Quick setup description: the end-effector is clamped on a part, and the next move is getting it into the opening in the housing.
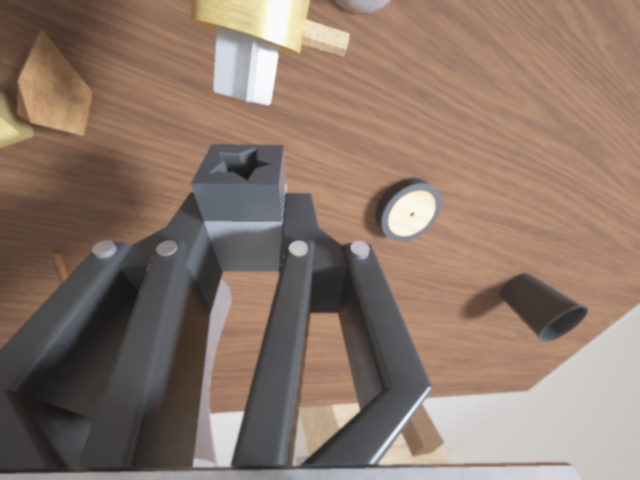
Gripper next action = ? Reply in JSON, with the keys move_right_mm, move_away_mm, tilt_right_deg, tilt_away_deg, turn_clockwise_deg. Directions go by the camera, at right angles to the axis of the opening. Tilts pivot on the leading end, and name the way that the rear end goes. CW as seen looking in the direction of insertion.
{"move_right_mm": -2.6, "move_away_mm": -0.1, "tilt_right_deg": -16, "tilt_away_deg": -14, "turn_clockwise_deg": 0}
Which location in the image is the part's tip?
(241, 97)
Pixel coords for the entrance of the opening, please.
(241, 162)
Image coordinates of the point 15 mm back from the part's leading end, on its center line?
(249, 18)
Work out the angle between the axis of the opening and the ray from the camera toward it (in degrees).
61°
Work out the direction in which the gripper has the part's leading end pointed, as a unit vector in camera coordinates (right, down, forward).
[-0.24, 0.86, 0.46]
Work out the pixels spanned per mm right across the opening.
3.7
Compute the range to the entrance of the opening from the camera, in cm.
7.9 cm
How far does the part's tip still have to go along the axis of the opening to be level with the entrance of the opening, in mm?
16 mm
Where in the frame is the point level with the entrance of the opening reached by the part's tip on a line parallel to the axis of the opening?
(251, 160)
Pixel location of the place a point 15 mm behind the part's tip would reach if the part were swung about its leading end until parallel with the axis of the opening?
(228, 14)
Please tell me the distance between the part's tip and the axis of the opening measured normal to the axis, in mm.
3 mm
